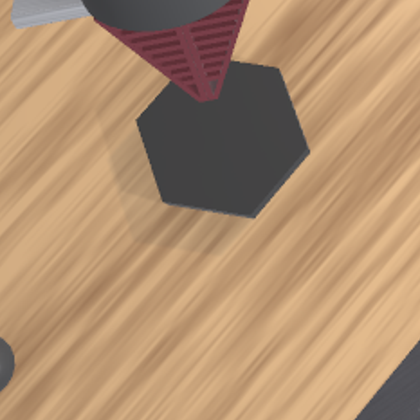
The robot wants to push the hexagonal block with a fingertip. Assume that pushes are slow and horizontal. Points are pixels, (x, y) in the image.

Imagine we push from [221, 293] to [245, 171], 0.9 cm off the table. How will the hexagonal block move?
It slides, and turns counterclockwise by about 20° (seen from above).
